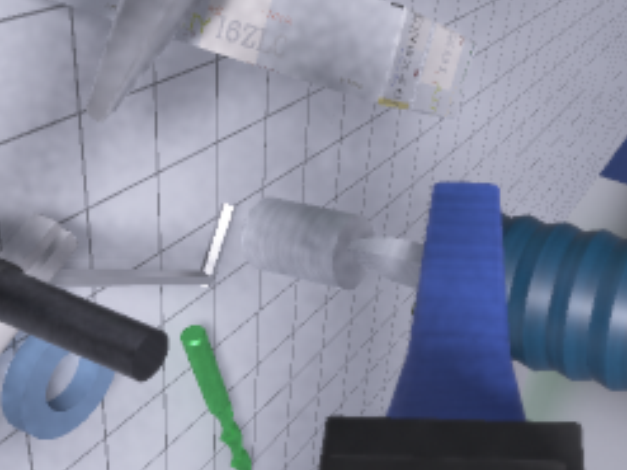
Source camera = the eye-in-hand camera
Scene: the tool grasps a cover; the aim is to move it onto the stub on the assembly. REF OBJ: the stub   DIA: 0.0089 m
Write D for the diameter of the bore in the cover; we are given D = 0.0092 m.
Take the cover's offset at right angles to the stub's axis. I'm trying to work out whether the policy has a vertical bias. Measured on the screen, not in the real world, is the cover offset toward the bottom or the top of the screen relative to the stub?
Top

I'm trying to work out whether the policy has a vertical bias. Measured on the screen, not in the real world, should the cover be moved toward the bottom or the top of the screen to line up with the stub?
Bottom

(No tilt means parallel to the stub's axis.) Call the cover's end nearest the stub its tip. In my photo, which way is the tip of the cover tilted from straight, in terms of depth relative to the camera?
Away from the camera

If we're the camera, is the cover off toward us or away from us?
away from us

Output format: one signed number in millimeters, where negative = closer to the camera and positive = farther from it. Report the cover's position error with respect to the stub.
13.1

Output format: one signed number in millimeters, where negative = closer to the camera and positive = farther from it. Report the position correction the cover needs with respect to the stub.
-13.1

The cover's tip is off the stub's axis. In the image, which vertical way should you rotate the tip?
Up
